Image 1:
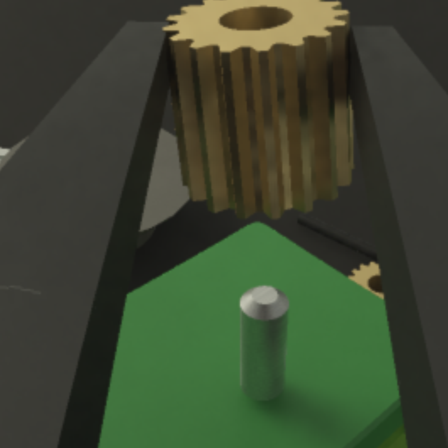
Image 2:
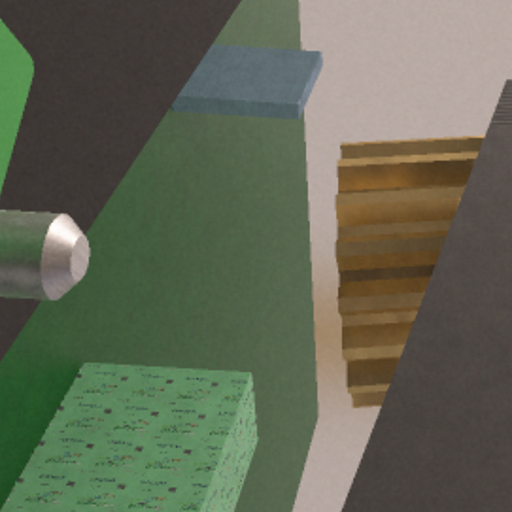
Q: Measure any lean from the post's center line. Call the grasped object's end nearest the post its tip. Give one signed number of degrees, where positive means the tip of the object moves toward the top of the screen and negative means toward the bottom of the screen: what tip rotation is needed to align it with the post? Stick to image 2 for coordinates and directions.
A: 7

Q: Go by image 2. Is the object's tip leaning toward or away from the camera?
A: It's leaning toward the camera.

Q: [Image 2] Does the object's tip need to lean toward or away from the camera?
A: It needs to lean away from the camera.
